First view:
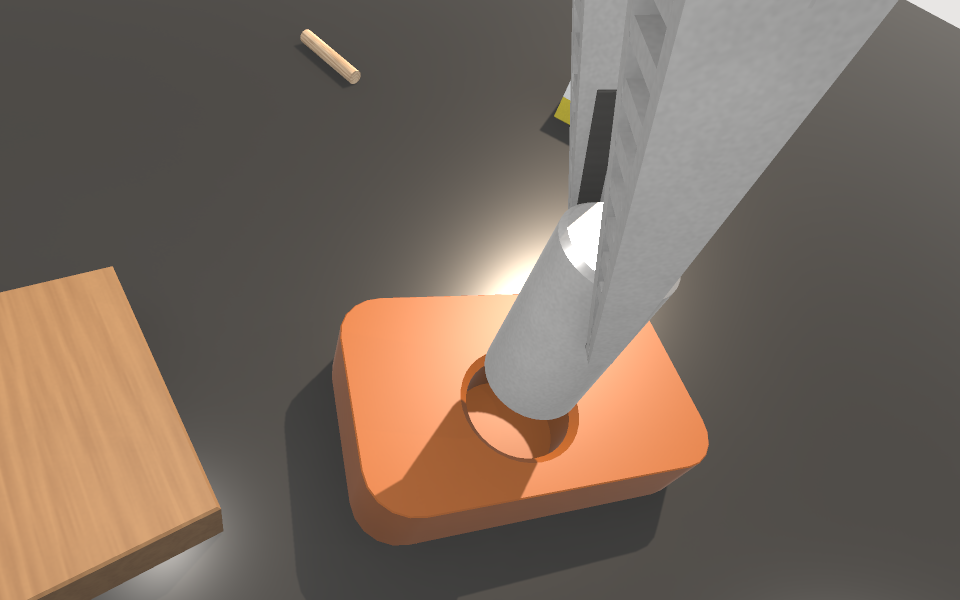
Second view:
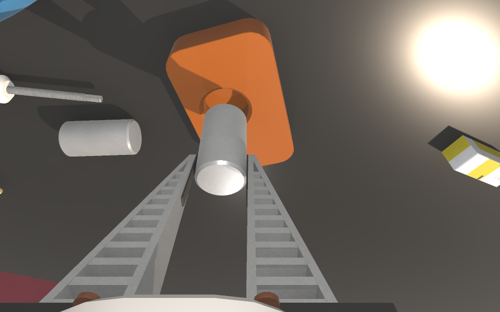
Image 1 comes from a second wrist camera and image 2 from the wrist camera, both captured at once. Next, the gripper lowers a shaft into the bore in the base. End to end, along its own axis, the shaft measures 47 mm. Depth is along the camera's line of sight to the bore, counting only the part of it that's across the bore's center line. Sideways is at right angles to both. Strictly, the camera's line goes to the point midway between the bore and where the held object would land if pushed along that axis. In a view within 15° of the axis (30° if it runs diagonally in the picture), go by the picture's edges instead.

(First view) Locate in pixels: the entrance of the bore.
(521, 402)
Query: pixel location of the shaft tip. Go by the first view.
(531, 376)
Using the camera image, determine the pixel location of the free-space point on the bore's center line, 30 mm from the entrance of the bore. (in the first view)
(569, 336)
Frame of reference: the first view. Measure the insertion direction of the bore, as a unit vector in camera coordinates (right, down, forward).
[-0.30, 0.61, 0.73]
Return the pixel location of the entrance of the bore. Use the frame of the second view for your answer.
(225, 110)
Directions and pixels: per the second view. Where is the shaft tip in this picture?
(225, 120)
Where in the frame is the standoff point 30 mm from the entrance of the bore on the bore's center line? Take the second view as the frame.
(223, 143)
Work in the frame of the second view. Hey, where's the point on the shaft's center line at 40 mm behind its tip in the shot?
(221, 170)
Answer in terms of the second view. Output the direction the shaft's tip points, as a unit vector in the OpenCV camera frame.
[-0.01, -0.70, 0.72]
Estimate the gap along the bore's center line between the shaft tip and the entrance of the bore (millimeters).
12.1 mm
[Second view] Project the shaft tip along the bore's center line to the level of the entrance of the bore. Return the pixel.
(226, 108)
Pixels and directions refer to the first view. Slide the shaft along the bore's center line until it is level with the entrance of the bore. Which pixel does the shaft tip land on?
(514, 400)
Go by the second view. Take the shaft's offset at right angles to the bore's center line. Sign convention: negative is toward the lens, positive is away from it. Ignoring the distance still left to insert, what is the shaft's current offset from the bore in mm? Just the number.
-1.9
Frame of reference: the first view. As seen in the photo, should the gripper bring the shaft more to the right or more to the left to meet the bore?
It should bring it more to the right.
